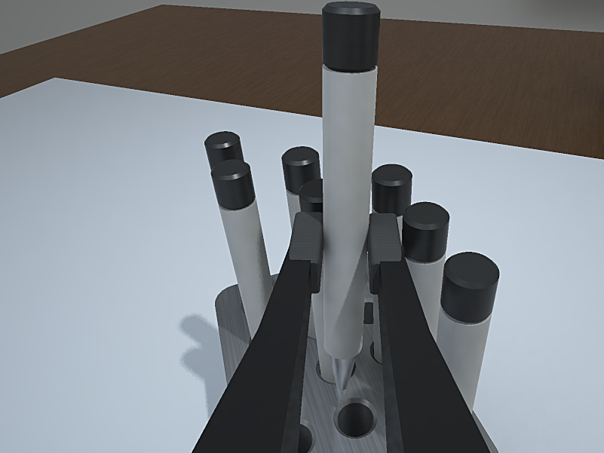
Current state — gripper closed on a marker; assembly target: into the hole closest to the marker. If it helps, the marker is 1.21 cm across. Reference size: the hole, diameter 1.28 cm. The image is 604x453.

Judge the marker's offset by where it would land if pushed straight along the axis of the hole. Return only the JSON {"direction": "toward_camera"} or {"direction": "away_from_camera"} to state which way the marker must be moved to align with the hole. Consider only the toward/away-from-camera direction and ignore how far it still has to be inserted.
{"direction": "toward_camera"}
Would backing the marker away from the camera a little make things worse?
Yes
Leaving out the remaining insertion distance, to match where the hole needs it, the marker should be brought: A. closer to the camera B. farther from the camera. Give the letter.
A
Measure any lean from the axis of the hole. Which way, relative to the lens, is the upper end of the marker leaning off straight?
Away from the lens
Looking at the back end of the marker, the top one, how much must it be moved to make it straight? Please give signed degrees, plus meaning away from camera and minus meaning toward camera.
-4°
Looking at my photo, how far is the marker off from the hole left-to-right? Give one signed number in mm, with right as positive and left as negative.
-4.3 mm
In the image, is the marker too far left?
Yes
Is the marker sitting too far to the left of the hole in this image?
Yes
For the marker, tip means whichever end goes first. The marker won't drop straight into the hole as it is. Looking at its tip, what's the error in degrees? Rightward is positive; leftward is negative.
-4°
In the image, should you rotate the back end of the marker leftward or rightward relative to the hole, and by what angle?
Leftward, 4°
